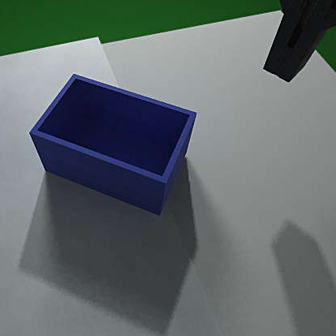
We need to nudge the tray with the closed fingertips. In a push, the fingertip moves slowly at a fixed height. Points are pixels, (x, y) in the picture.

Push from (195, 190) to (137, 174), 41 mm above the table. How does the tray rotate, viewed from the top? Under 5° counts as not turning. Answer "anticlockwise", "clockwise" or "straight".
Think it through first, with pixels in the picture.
In the picture, it goes mostly left.
The center of mass is at (116, 147). Projected to the push's height, it's at (115, 131).
The push's line passes below the center of mass.
Pushing left, below the center of mass, turns it clockwise.
Answer: clockwise
